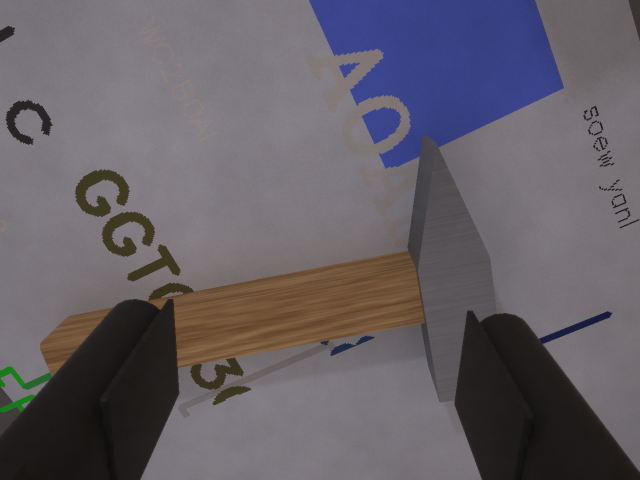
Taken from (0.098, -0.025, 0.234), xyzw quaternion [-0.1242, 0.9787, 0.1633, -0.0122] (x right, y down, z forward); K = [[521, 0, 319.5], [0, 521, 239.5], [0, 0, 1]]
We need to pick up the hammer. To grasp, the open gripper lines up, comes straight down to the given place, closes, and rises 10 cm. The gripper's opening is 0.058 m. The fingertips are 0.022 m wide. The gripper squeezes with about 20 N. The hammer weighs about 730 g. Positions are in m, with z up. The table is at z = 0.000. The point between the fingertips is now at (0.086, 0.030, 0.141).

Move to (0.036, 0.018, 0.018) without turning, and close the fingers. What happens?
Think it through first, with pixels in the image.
Open fingertips: (376, 200) and (512, 205)
Their height above the table: 0.018 m
Way in: clear.
The fingers overlap it by 0.012 m from their tips.
Width at the pads: 0.023 m
Once gripped, the pads press on it about 15° from head-on.
Weight: about 730 g
Center of mass: (431, 293), 0.043 m horizontally from the middle of where it's gripped
That's more twist than the pads can resist.
Answer: It swings in the fingers, since they grip too far from its center of mass.

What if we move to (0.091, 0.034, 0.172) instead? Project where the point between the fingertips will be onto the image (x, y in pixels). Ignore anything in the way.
(270, 475)

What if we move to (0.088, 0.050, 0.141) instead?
(287, 430)

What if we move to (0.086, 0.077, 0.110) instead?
(280, 434)
